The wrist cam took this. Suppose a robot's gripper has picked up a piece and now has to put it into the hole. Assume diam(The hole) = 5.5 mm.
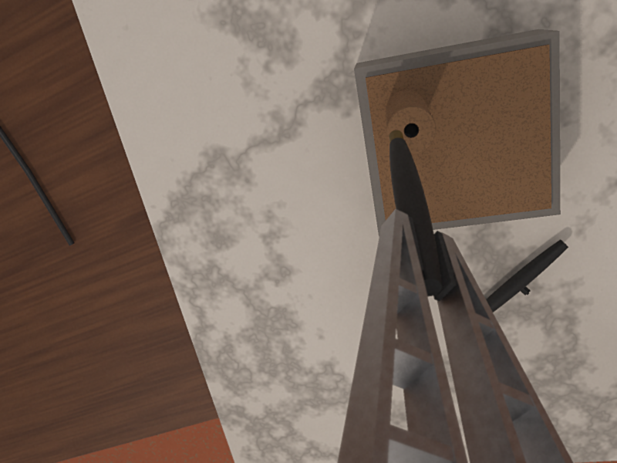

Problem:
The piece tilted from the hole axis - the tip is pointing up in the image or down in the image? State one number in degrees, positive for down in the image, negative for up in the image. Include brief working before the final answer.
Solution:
Tip at [395, 135]
50 mm back along its center line: [414, 222]
If it were straight, that would be at [401, 177]
The difference has a component of 46.2 px down in the image
At about 3.59 px/mm, that's 46.2 / 3.59 = 12.9 mm
Its back end leans asin(12.9 / 50) = 15° that way, so its tip points up in the image
So: -15
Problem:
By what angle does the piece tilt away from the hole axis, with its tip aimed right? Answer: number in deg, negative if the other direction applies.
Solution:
-5
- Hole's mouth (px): [411, 130]
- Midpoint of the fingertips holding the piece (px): [417, 232]
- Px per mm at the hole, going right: 2.8
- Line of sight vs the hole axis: 12 degrees
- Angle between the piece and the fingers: 0 degrees
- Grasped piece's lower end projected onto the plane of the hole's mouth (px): [394, 129]
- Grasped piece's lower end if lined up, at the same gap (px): [413, 137]
